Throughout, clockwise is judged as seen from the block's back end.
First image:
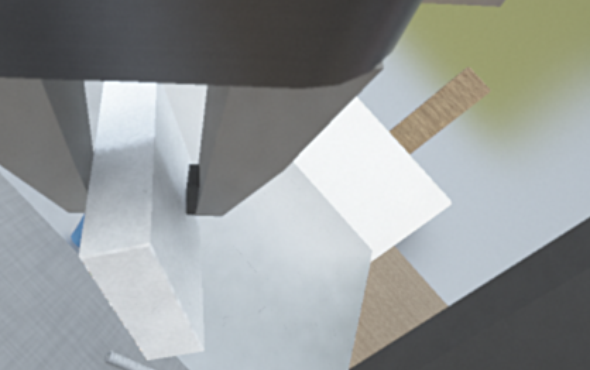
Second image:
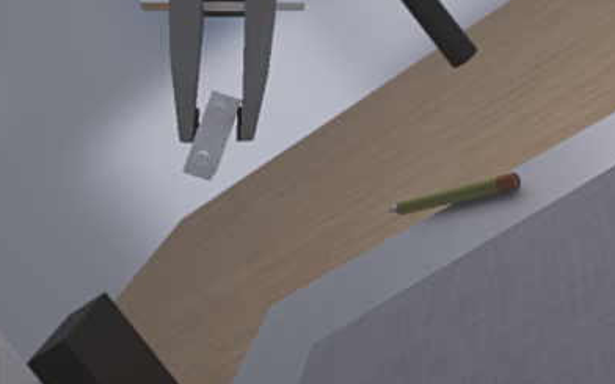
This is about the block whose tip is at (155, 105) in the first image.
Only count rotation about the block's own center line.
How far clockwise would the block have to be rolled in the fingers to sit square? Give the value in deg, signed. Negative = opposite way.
+18
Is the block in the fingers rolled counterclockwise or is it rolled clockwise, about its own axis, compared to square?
counterclockwise
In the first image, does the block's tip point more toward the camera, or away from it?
away
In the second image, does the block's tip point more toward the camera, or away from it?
toward
